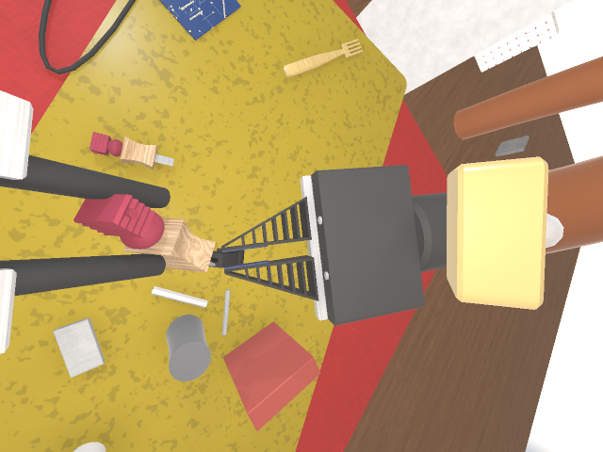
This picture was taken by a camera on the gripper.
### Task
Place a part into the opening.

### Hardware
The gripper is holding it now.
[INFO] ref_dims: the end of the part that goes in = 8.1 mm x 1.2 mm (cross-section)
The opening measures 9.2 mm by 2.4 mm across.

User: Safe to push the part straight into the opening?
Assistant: Not yet. Swing the part's tail end 20.5° down in the image and 5.8° away from the camera, pivoting on its tip. Move the part 2.5 mm up in the image and 2.7 mm away from the camera. Then push it straight in.
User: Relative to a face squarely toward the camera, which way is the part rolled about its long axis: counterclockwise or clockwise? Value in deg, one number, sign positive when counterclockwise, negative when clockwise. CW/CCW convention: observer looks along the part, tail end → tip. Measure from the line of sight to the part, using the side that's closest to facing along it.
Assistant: 19.0
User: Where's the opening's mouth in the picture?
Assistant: [210, 259]
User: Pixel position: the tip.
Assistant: [209, 264]
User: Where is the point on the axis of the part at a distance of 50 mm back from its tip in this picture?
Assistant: [135, 226]
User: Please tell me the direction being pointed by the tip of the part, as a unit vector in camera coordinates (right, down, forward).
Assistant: [0.18, 0.42, 0.89]
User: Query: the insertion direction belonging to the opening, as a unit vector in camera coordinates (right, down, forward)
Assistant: [0.25, 0.06, 0.97]
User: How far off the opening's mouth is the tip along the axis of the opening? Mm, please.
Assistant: 5.8 mm
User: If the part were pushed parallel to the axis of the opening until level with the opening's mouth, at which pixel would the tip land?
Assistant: [215, 263]
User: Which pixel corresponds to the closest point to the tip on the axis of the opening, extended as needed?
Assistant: [204, 260]
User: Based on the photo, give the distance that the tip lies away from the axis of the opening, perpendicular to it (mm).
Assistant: 3.7 mm
